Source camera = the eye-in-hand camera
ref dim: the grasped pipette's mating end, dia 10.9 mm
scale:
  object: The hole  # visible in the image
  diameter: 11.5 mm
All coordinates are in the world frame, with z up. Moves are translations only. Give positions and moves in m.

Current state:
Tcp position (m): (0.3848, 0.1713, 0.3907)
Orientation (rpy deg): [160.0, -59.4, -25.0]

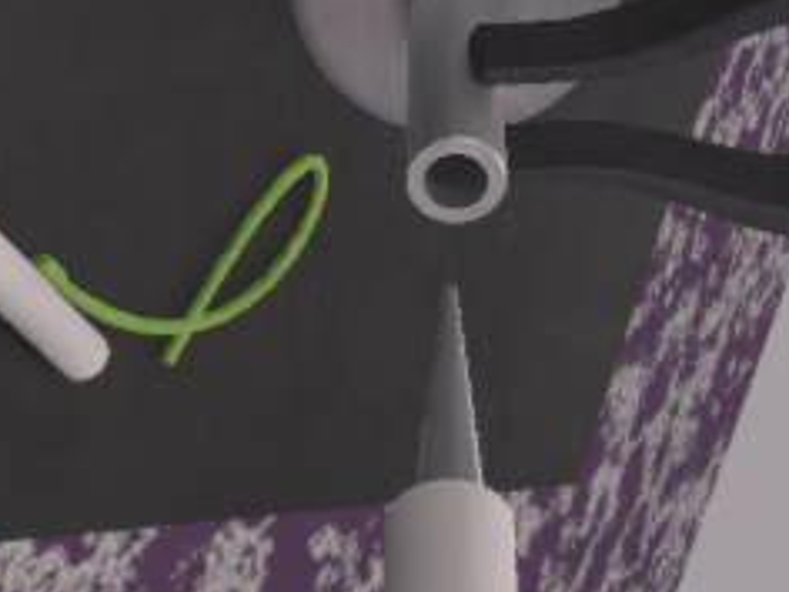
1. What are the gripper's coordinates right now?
(0.3848, 0.1713, 0.3907)
